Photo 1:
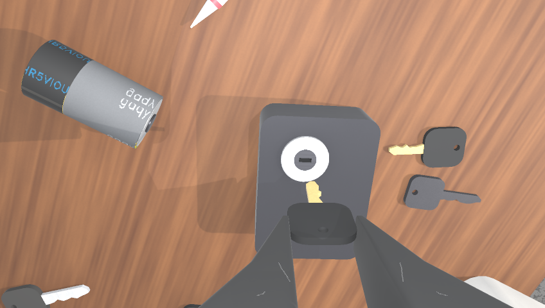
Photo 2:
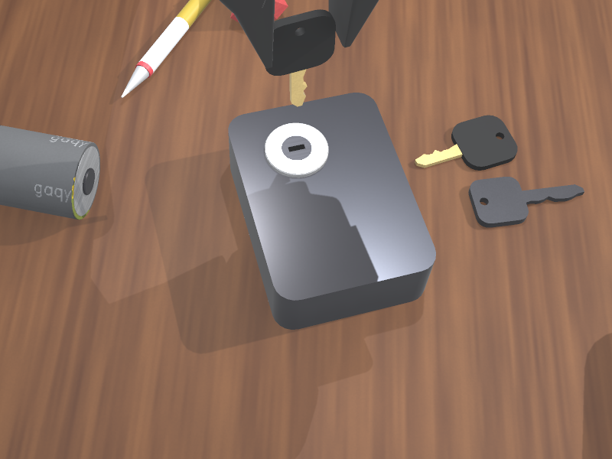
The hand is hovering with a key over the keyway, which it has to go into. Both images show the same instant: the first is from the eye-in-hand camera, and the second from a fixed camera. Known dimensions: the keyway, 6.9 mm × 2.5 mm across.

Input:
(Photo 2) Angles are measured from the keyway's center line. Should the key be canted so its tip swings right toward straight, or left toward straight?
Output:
Left

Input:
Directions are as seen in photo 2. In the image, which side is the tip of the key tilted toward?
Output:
Right
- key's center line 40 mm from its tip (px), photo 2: (298, 33)
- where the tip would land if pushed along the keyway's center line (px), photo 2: (296, 148)
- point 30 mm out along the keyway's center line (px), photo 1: (312, 183)

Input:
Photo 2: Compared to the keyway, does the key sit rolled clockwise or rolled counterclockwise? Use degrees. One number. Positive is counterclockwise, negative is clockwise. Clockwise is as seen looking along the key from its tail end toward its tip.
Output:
3

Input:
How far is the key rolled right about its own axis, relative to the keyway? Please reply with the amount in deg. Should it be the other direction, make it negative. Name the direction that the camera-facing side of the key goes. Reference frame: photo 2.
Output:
3
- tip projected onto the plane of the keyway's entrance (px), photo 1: (304, 160)
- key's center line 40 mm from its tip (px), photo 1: (322, 229)
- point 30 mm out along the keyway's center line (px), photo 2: (299, 102)
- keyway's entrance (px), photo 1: (305, 160)
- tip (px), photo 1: (312, 183)

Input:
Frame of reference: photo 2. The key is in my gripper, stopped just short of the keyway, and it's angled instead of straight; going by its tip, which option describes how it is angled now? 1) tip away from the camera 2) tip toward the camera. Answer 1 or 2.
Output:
1

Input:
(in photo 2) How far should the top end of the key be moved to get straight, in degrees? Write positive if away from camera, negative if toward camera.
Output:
+2°
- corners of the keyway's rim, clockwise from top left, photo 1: (299, 157), (311, 158), (311, 162), (298, 162)
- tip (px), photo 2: (298, 103)
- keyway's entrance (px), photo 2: (296, 148)
